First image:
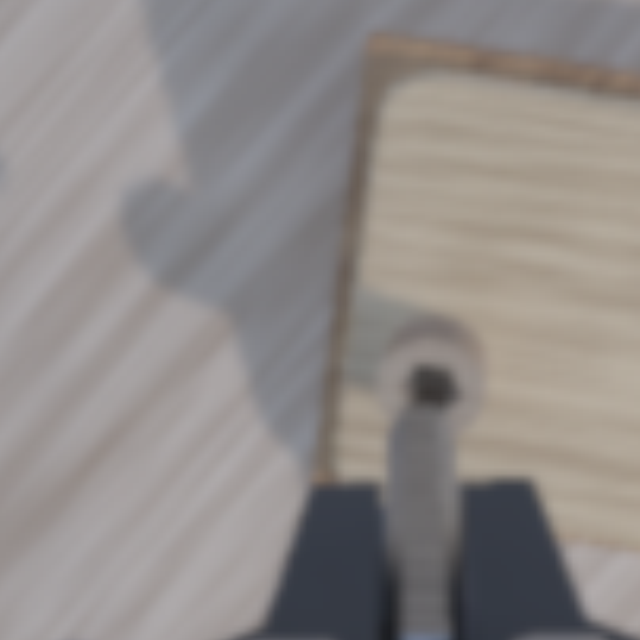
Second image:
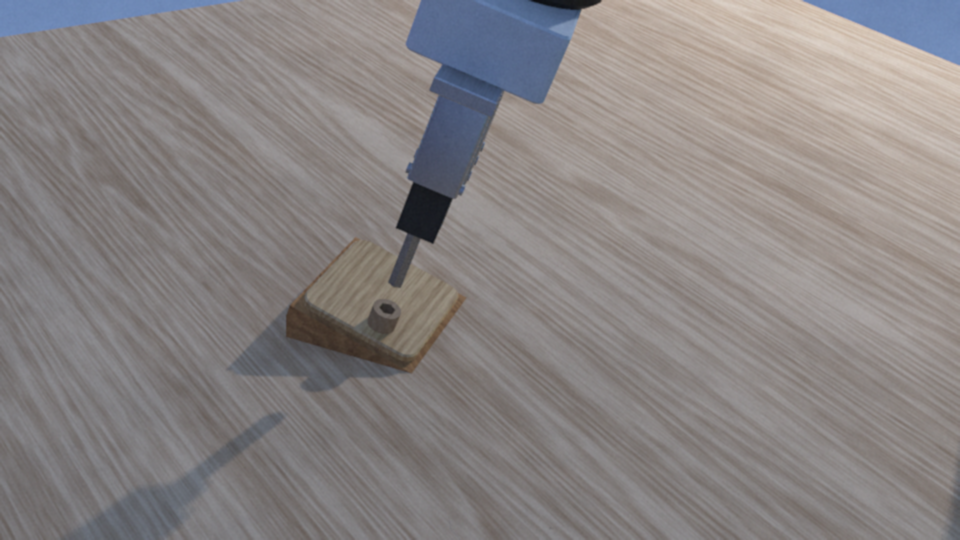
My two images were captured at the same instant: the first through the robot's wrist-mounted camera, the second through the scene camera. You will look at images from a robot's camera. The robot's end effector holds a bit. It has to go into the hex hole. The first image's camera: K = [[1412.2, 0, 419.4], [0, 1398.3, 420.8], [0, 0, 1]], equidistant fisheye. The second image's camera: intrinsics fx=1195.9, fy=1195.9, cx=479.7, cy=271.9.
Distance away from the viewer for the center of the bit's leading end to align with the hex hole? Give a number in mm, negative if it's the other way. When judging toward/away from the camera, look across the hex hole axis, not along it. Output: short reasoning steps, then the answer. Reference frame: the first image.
The first image: leading end at (420, 430), hex hole at (430, 391)
The second image: leading end at (395, 283), hex hole at (387, 308)
Let g be the gap along the axis, d the offset away from the first image's camera, and s the offset to the right in the first image
s ≈ -0.1 mm
In the first image it looks 4.5 mm out along the axis: 0.37 g + 0.93 d = 4.5
In the second image it looks 11.7 mm out along the axis: 0.78 g - 0.16 d + 0.6 s = 11.7
Solving: g = 14.9 mm, d = -1.1 mm
Answer: 1.1
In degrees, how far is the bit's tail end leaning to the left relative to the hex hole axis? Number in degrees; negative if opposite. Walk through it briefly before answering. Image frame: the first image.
Leading end at (420, 430)
30 mm back along its center line: (423, 552)
If it were straight, that would be at (392, 554)
The difference has a component of 29.4 px to the right
At about 10.94 px/mm, that's 29.4 / 10.94 = 2.7 mm
Its tail end leans asin(2.7 / 30) = 5° that way, so its leading end points to the left
Answer: -5
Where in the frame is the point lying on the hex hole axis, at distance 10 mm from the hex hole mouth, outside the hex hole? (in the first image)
(423, 422)
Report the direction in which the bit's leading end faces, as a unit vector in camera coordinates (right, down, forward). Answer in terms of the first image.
[-0.01, -0.37, 0.93]
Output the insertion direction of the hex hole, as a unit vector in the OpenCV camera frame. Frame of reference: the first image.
[0.09, -0.38, 0.92]
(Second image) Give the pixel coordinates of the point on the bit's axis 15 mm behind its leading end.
(405, 257)
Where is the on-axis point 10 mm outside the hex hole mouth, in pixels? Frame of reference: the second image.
(393, 292)
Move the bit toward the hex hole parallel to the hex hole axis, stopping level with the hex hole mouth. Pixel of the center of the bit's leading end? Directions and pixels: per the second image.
(385, 307)
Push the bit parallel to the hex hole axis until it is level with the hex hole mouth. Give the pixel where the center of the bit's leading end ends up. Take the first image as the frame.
(431, 383)
